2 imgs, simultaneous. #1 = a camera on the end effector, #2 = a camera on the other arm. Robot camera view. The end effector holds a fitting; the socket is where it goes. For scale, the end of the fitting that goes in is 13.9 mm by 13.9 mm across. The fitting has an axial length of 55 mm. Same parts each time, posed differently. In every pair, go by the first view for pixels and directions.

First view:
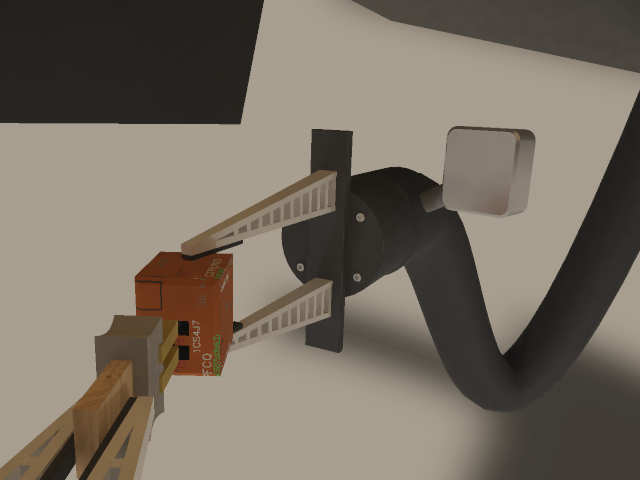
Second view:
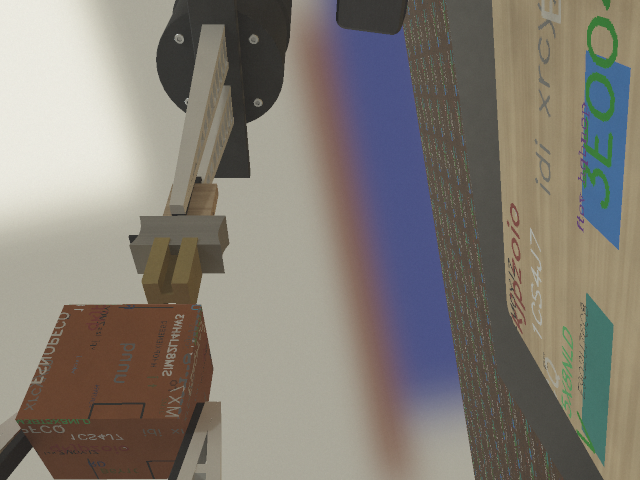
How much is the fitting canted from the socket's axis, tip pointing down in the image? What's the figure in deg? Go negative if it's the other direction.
0.0

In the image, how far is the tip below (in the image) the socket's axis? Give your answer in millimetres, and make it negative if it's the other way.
-7.0

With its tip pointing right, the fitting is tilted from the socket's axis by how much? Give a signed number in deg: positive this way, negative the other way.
0.0

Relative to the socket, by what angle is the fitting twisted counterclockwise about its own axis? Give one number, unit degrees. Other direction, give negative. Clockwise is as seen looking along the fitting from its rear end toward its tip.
-0.5

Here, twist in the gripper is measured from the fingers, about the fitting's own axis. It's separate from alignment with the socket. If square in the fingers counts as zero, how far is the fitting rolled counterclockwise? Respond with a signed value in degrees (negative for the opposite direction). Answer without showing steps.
-0.5

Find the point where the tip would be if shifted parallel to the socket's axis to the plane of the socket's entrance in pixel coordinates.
(168, 320)

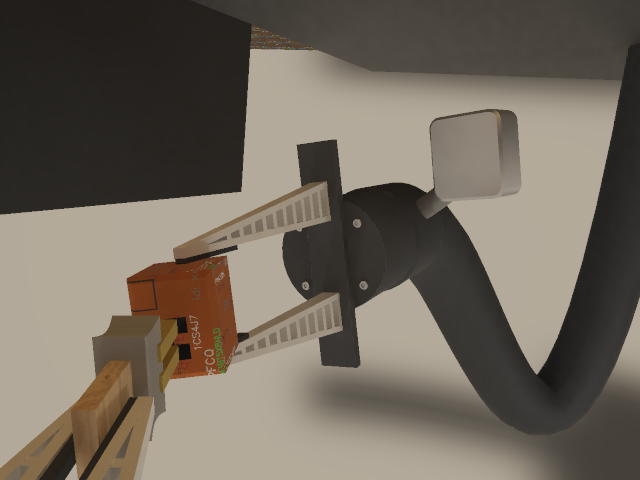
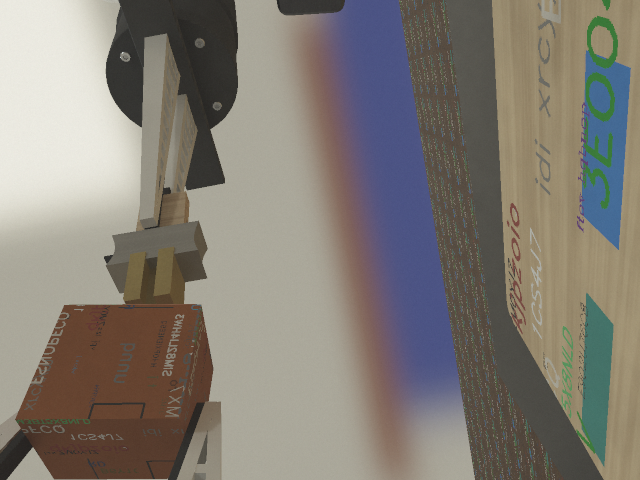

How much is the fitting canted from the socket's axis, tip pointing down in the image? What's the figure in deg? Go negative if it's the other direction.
-7.3

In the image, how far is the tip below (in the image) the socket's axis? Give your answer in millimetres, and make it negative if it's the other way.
-3.4

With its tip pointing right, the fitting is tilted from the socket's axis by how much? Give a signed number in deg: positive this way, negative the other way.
-0.1

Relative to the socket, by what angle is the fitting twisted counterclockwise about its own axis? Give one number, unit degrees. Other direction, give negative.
-6.6

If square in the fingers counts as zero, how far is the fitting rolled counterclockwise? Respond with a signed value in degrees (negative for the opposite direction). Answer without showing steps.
1.5

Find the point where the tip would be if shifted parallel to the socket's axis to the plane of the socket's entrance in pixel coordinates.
(164, 330)

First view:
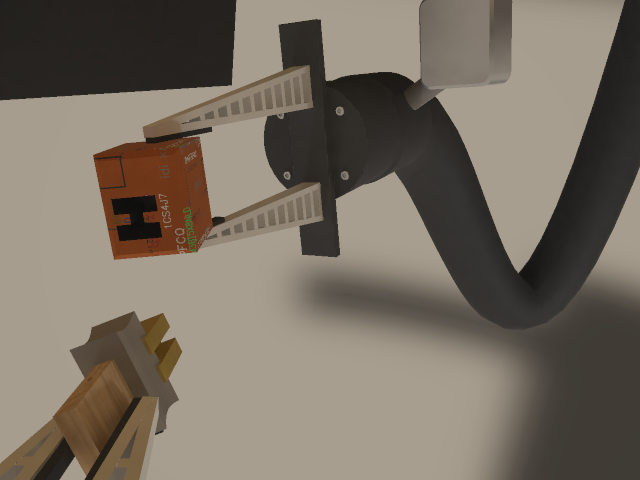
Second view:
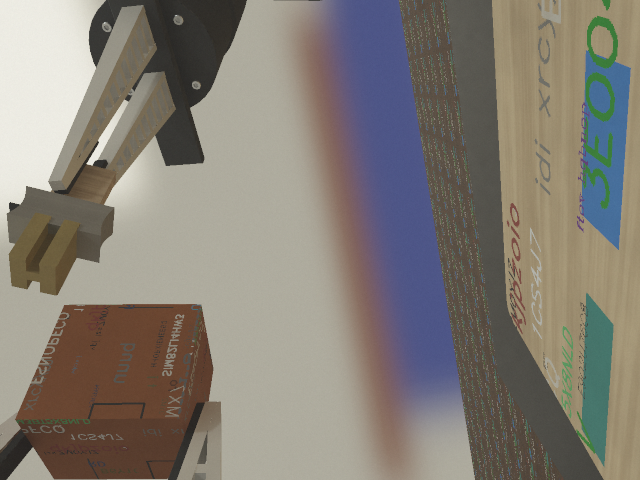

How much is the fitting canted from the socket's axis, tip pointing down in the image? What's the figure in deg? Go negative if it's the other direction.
2.6

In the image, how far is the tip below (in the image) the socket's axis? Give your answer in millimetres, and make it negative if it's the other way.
33.5

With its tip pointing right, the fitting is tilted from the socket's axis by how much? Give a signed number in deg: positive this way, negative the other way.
0.1

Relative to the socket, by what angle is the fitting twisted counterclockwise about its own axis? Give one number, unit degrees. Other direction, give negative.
16.4

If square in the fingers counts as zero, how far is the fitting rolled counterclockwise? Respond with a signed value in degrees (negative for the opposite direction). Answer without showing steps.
23.5

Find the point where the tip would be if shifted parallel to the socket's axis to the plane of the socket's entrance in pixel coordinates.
(168, 312)

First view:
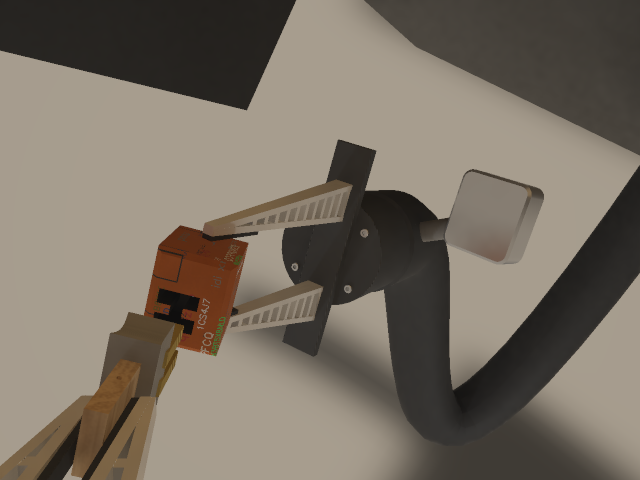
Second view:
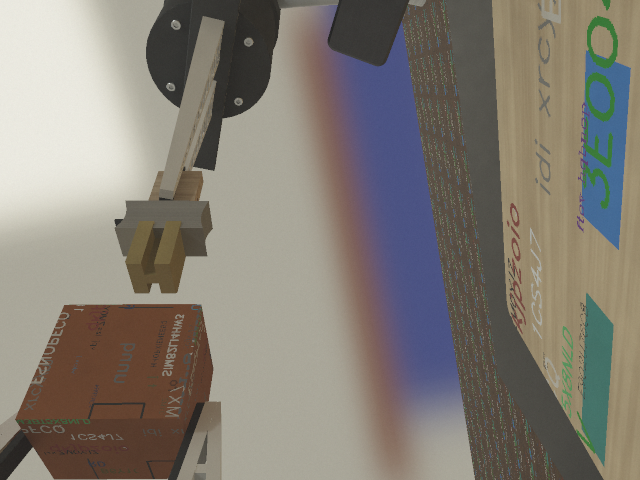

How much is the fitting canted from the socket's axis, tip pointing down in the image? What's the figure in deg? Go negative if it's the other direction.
0.0

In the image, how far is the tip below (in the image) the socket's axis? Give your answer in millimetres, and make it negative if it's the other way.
0.0

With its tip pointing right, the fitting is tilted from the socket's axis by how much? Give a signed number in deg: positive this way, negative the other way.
0.0

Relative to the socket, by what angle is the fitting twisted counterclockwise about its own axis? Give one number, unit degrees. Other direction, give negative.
0.0

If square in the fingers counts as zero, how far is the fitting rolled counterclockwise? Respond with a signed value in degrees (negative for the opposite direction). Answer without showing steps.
-13.2

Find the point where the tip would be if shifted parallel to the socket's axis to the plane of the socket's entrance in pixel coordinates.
(176, 311)

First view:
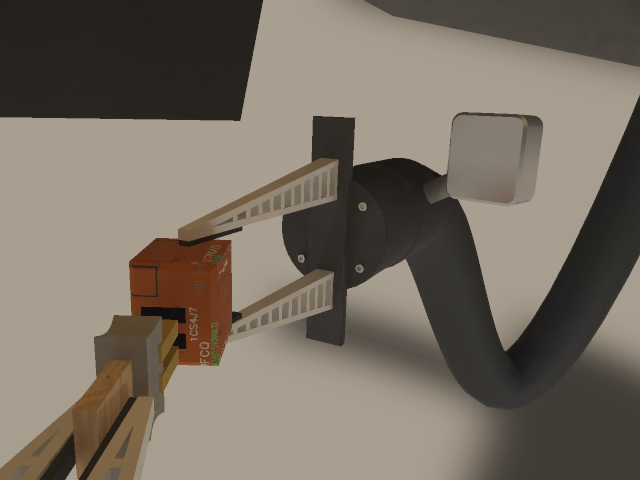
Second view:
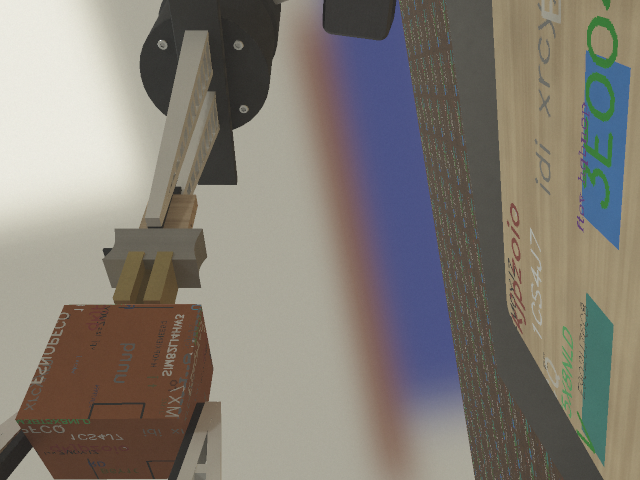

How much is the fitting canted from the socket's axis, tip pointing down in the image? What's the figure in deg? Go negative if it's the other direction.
0.0

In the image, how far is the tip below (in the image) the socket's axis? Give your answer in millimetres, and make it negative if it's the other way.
0.0

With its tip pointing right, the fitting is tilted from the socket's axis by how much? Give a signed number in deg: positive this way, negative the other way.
0.0

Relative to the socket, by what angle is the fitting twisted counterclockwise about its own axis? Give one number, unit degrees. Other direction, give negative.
0.0

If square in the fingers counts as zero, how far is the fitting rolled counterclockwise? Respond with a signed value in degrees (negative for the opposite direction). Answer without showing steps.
0.0

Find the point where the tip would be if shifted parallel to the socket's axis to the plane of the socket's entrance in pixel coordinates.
(163, 328)
